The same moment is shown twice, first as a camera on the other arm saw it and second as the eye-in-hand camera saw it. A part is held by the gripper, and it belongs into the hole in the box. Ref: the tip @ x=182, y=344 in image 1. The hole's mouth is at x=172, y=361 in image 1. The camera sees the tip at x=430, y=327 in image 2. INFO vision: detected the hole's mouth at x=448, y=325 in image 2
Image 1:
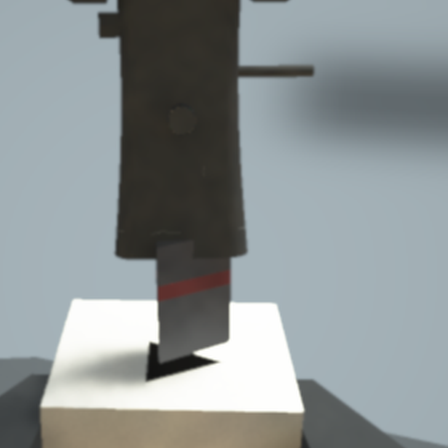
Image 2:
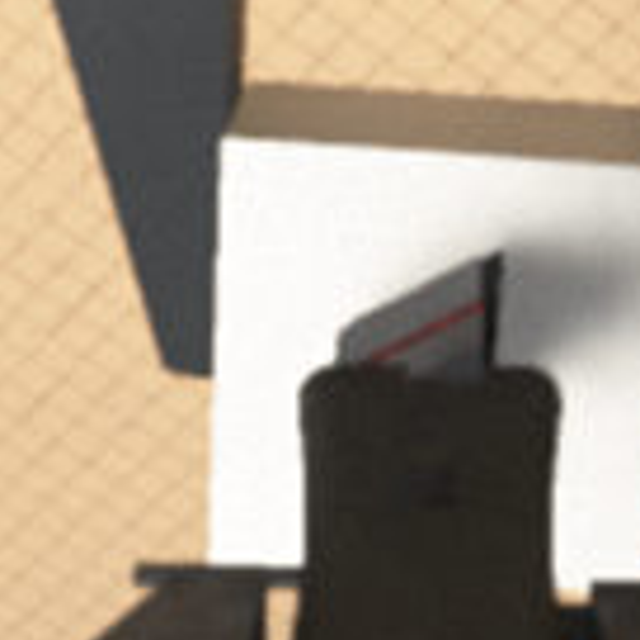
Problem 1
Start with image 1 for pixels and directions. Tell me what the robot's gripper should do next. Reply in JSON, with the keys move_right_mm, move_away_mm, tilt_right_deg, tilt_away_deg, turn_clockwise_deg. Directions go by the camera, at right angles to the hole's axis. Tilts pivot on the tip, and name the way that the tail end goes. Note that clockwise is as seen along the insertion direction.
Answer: {"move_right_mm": -1.5, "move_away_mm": 1.1, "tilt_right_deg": 2, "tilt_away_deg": -2, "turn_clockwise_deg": 3}
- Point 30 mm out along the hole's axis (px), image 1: x=176, y=190
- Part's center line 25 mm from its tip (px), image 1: x=180, y=198
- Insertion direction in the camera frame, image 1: [-0.03, 0.93, 0.38]
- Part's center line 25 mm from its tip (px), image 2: x=429, y=454
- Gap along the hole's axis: 3.8 mm
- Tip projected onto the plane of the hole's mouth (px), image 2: x=432, y=311
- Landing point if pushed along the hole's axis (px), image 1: x=181, y=364
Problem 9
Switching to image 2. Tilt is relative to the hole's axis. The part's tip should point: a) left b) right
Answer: b
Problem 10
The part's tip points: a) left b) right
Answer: a
